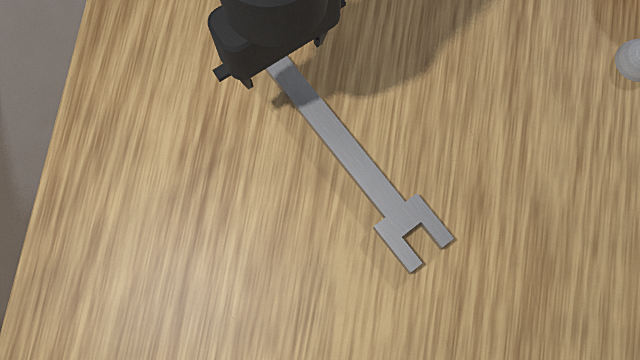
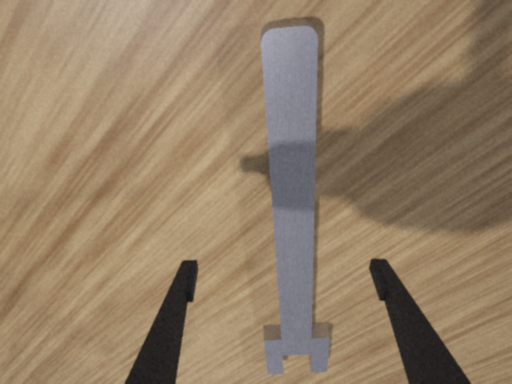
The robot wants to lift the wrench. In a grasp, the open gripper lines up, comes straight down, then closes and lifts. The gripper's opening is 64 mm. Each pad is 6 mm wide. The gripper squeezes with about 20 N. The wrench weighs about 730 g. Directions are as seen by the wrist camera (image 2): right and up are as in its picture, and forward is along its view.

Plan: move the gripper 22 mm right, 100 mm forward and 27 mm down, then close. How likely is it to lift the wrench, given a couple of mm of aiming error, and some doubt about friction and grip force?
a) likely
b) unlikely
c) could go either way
a

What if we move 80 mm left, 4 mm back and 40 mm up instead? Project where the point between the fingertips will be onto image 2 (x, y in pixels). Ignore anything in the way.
[64, 154]

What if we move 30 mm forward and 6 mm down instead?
[278, 263]

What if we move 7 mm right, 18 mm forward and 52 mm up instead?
[297, 131]

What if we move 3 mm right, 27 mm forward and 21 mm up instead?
[285, 204]

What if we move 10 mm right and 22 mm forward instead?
[303, 254]

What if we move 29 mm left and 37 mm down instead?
[206, 361]
